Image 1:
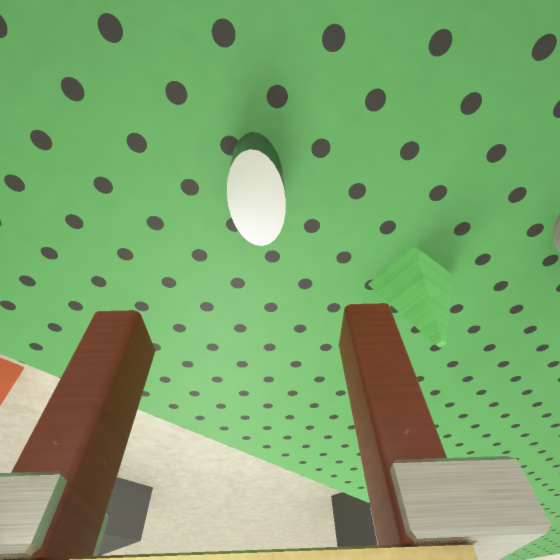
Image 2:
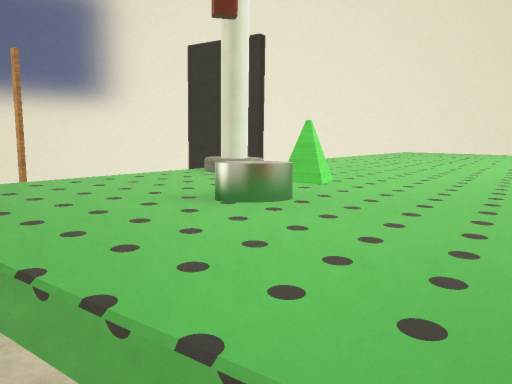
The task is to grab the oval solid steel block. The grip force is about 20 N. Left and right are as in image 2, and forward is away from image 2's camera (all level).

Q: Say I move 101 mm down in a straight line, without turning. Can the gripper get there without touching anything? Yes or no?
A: Yes
